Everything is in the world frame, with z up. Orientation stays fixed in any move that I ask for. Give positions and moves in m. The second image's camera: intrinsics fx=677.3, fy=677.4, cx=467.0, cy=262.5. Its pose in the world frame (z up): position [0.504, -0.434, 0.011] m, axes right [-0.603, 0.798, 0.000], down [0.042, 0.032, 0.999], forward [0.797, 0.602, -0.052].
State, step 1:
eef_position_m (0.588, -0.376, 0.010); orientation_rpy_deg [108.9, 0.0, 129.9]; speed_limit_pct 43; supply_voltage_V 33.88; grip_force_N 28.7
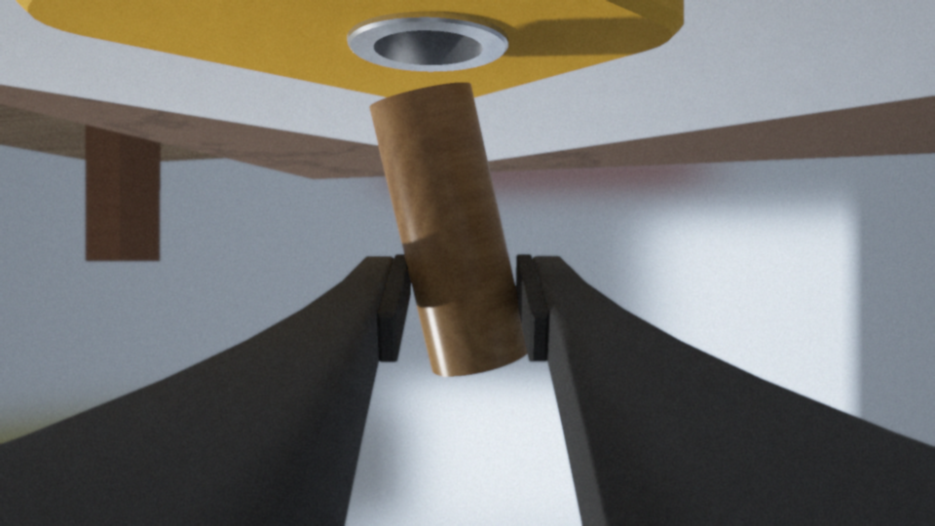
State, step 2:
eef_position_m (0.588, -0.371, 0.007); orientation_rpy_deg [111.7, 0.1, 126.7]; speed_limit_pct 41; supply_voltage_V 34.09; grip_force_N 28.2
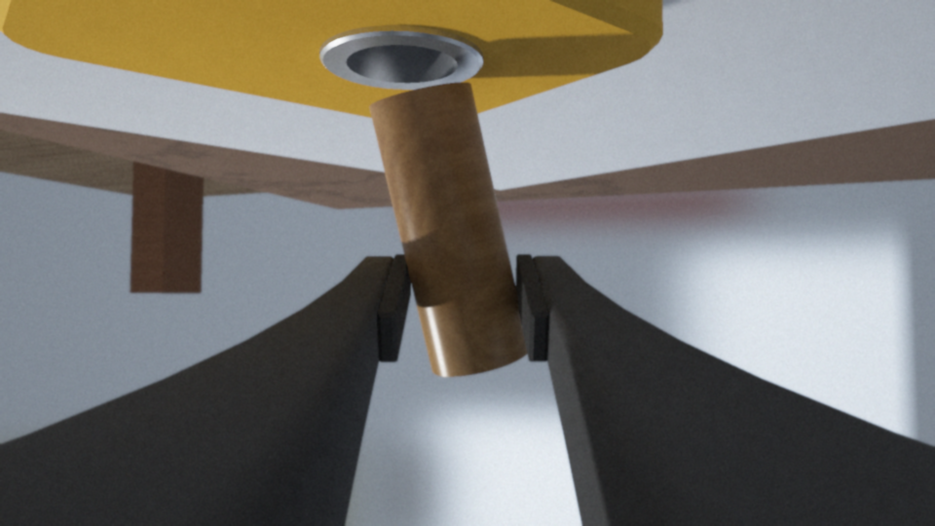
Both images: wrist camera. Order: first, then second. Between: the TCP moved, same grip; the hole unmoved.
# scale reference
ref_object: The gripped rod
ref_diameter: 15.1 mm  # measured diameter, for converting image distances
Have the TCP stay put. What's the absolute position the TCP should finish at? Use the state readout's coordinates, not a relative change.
(0.588, -0.371, 0.007)

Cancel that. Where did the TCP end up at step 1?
(0.588, -0.376, 0.010)
